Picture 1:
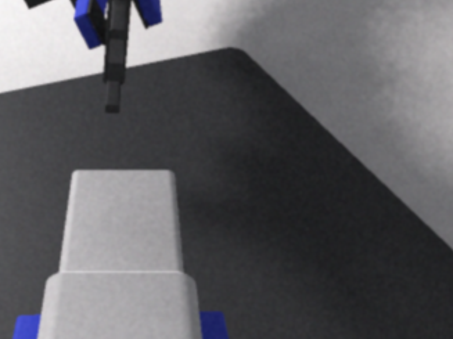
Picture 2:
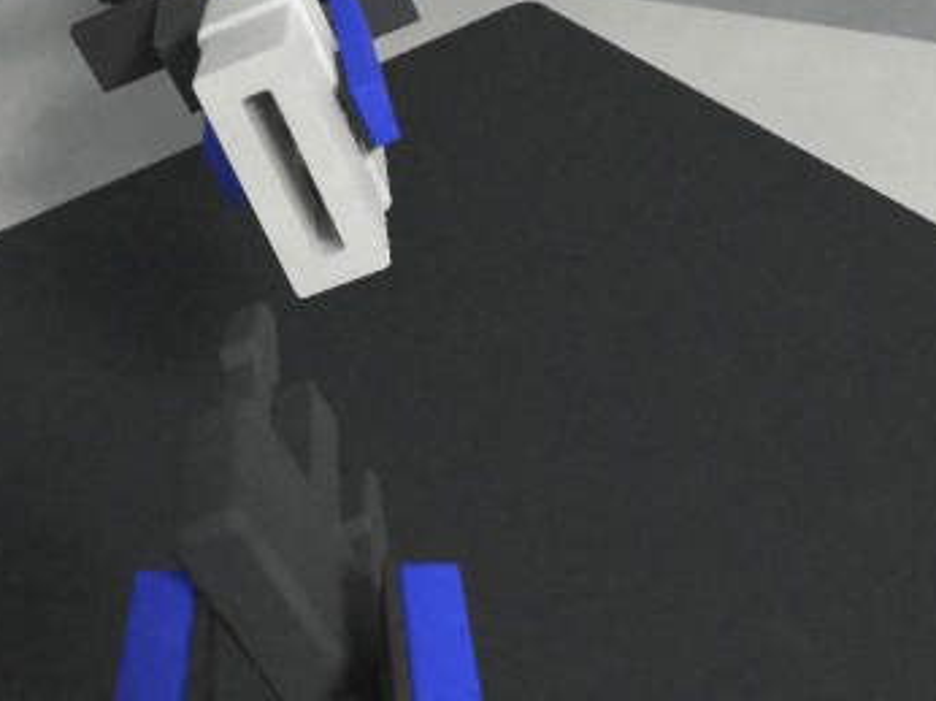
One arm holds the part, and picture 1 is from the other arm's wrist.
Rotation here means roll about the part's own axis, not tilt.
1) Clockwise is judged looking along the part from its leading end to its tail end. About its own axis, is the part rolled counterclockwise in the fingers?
No

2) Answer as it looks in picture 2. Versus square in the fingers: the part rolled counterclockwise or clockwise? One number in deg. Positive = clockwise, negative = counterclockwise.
-28
